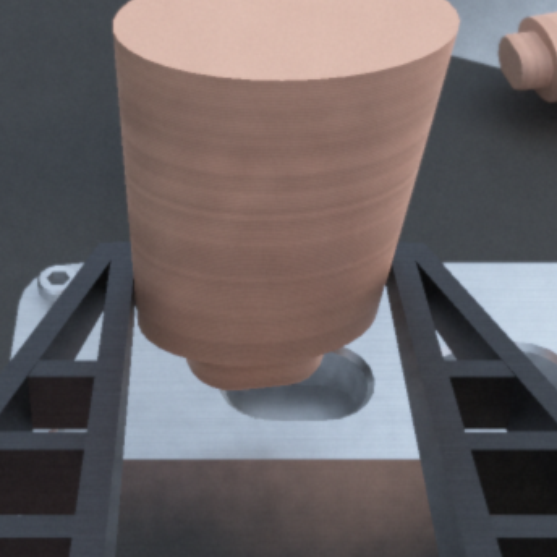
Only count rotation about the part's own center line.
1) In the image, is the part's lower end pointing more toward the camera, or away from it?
Away
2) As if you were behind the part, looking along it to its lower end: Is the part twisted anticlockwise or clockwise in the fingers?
Anticlockwise
